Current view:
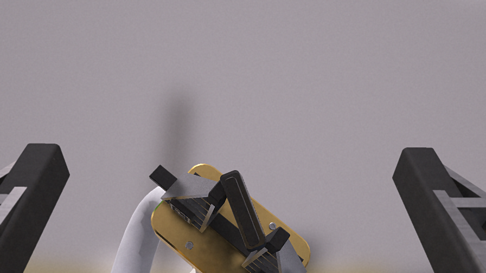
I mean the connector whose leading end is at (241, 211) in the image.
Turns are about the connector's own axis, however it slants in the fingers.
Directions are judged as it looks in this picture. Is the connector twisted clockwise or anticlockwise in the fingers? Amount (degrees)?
30° clockwise
